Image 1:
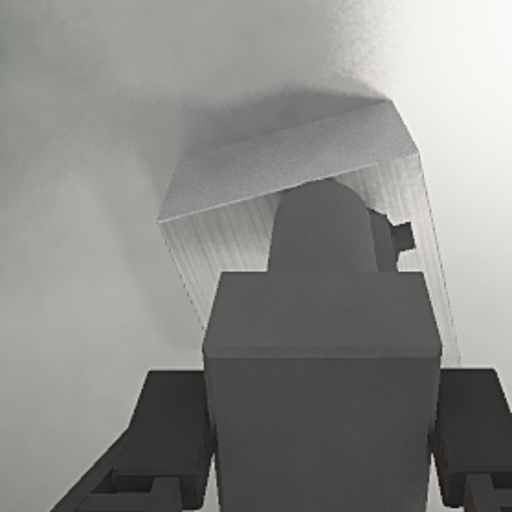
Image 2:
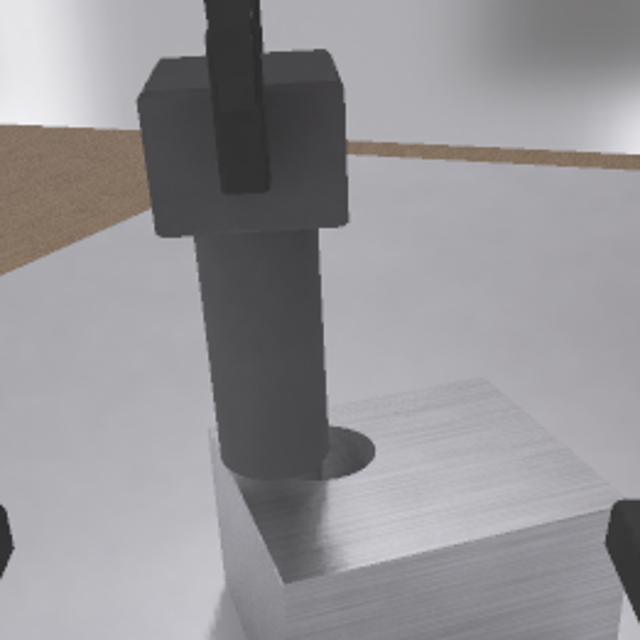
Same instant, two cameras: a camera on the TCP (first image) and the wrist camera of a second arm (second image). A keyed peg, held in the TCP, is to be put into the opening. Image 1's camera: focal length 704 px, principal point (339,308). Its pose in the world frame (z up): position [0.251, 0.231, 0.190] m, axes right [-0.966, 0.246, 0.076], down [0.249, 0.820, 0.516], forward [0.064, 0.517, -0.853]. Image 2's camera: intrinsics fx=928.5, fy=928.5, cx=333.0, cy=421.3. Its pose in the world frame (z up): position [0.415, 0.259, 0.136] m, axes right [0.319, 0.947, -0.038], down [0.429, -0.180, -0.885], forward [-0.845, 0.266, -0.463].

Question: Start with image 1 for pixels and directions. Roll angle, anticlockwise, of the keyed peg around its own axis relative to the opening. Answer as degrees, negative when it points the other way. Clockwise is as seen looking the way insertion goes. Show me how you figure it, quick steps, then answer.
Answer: Across its leading end, its midline runs from (265,226) to (378,225)
Matched to the opening, that would run from (268,239) to (377,212)
So it's rolled about 15° clockwise
=> -15

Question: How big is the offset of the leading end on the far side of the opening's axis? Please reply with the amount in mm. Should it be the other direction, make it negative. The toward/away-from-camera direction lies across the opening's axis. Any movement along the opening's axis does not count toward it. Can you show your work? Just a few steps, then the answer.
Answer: Image 1: leading end at (322,225), opening at (351,251)
Image 2: leading end at (274,449), opening at (319,451)
Let g be the gap along the axis, d the offset away from image 1's camera, and s the offset to the right in image 1
s ≈ -5.6 mm
In image 1 it looks -6.7 mm out along the axis: 0.45 g + 0.89 d + 0.03 s = -6.7
In image 2 it looks 0.9 mm out along the axis: 0.87 g + 0.09 d + 0.48 s = 0.9
Solving: g = 5.2 mm, d = -9.9 mm
=> -9.9

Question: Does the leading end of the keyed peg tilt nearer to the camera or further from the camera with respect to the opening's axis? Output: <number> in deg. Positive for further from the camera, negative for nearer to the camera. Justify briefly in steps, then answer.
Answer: If it were straight, the keyed peg would be seen about 25° from end-on
It's seen about 24° from end-on
Its tail end leans 25 - 24 = 1° nearer to the camera, so its leading end points further from the camera
=> 1

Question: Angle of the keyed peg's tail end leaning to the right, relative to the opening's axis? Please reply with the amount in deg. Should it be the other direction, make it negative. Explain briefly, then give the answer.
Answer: Leading end at (322,225)
50 mm back along its center line: (322,354)
If it were straight, that would be at (339,355)
The difference has a component of 16.3 px to the left
At about 6.26 px/mm, that's 16.3 / 6.26 = 2.6 mm
Its tail end leans asin(2.6 / 50) = 3° that way, so its leading end points to the right
=> -3

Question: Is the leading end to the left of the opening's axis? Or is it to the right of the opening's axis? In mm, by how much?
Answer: Left, 5.6 mm

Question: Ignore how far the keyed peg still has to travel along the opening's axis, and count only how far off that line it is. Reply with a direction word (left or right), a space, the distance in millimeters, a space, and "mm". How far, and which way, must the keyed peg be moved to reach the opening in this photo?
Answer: right 5.6 mm
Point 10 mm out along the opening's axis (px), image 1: (355,271)
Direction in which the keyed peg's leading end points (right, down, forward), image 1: [-0.02, -0.51, 0.86]
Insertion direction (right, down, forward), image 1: [-0.08, -0.52, 0.85]
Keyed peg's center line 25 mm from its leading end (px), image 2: (264,333)
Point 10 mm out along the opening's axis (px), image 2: (317,408)
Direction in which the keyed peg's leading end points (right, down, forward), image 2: [0.04, 0.86, 0.51]
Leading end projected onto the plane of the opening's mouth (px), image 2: (276,472)
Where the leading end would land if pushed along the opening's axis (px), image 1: (320,216)

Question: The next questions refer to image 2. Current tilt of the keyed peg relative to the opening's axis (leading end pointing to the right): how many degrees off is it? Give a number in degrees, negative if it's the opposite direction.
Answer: 0
